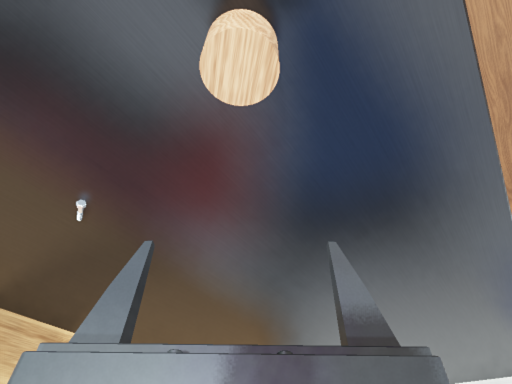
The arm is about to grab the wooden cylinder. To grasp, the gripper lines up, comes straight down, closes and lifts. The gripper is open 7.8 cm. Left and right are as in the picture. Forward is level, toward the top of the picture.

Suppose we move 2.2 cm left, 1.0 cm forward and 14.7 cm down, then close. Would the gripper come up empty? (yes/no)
yes

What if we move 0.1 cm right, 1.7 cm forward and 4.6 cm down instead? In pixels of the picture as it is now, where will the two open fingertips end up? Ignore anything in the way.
(168, 149) and (321, 149)

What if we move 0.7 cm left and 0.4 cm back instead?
(140, 248) and (310, 249)

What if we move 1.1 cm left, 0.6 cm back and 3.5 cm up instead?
(106, 326) and (308, 329)

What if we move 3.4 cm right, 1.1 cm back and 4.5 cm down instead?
(235, 189) and (372, 189)
